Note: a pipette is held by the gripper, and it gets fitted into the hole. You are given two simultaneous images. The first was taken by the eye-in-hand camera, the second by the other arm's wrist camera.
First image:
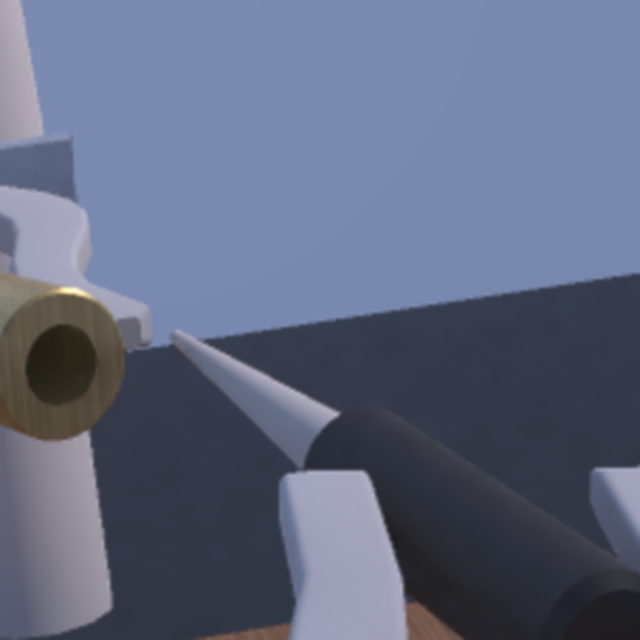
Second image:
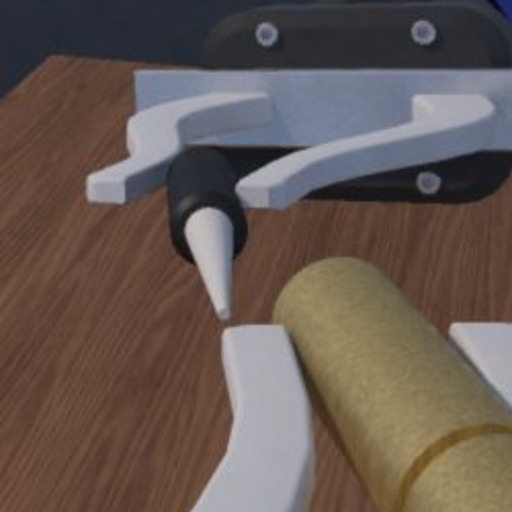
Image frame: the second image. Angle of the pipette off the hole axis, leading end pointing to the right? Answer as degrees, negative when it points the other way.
-10.4
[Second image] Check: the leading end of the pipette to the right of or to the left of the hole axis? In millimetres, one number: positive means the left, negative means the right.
12
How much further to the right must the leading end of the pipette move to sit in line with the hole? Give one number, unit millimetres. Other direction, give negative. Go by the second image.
12
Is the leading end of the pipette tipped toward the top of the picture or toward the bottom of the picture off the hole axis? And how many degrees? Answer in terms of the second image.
6.3° up
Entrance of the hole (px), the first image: [61, 365]
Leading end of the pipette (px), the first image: [175, 336]
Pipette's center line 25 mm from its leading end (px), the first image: [284, 415]
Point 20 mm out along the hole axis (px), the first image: [170, 399]
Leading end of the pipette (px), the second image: [224, 314]
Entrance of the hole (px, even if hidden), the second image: [335, 319]
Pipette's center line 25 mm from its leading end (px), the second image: [213, 256]
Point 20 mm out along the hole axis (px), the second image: [286, 255]
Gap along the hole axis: 2 mm
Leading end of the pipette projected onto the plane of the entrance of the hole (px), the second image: [228, 321]
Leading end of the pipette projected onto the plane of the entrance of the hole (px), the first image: [165, 333]
